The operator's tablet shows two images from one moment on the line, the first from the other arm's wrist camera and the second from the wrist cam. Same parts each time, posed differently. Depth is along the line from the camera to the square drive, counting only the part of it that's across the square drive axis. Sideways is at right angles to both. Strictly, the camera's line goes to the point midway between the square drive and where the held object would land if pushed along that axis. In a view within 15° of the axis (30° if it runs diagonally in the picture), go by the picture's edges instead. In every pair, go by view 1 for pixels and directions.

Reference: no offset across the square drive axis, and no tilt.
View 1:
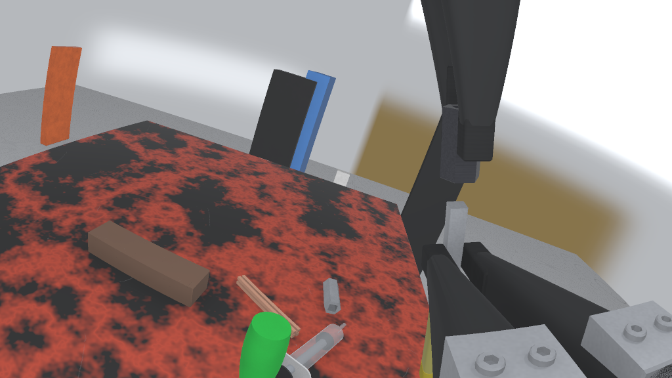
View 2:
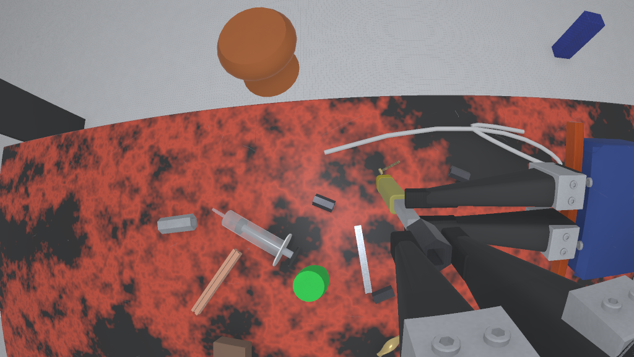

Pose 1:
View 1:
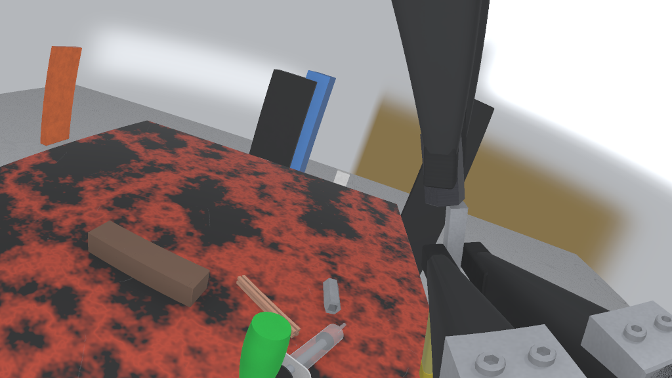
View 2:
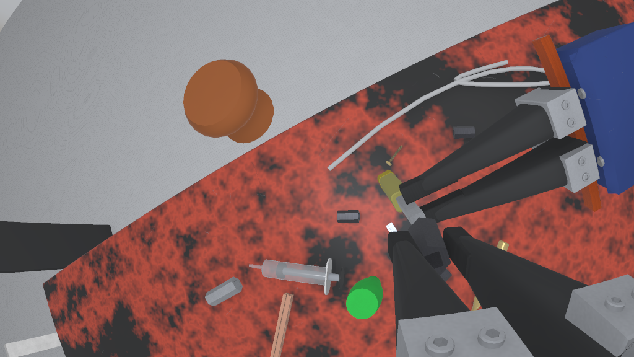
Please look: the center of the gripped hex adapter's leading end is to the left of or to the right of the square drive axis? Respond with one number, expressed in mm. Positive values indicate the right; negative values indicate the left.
-4.3
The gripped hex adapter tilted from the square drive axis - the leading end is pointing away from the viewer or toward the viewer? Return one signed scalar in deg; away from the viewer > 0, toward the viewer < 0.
-7
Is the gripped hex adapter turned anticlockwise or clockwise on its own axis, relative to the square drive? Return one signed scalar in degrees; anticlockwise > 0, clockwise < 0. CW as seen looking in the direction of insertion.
-3
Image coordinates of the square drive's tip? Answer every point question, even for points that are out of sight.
(457, 204)
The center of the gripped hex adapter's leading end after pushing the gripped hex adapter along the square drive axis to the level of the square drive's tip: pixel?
(445, 205)

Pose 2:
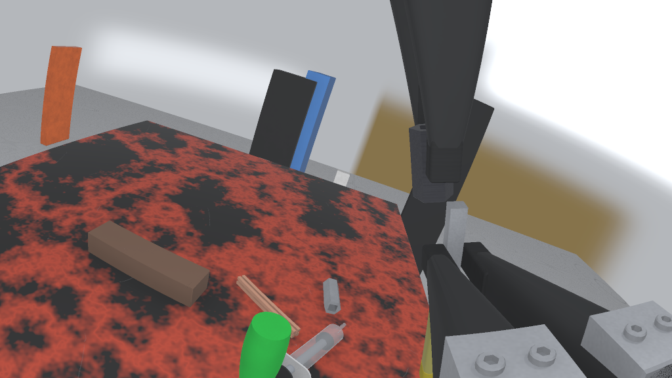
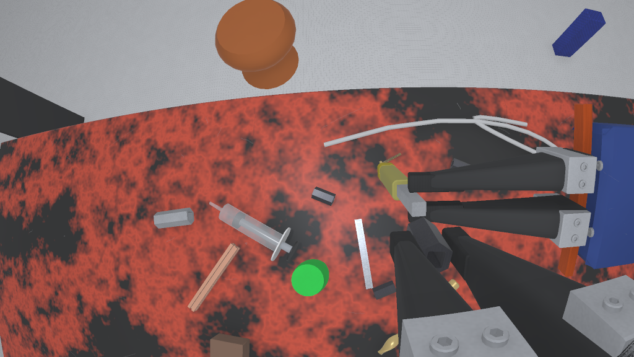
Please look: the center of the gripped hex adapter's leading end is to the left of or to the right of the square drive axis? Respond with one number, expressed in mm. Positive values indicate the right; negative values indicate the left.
-8.6
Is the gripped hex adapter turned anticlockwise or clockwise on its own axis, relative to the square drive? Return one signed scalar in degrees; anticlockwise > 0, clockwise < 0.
-8
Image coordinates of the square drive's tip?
(457, 204)
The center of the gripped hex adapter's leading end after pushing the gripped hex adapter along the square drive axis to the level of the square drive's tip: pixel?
(432, 205)

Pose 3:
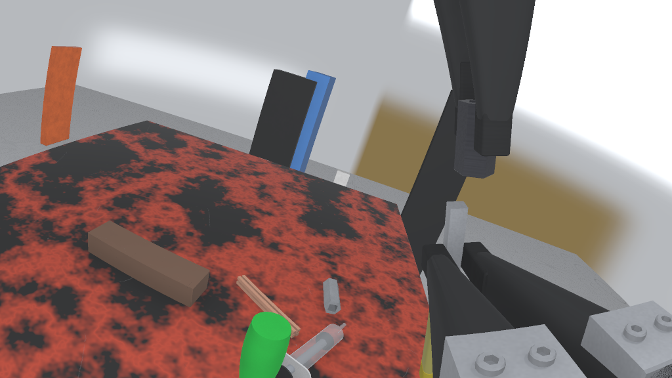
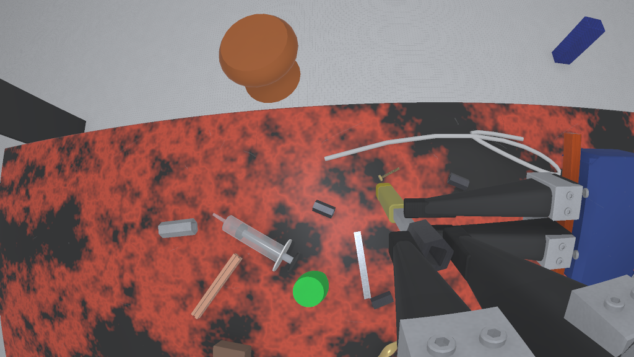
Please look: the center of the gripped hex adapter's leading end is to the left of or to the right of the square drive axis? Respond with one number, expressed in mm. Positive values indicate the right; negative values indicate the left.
+4.7
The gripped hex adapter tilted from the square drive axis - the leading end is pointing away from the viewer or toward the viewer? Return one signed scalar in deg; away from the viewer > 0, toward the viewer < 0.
0
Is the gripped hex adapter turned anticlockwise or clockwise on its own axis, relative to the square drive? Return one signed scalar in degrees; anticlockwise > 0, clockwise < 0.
-20
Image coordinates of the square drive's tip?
(457, 204)
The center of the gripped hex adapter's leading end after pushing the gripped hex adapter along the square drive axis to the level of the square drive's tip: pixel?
(470, 204)
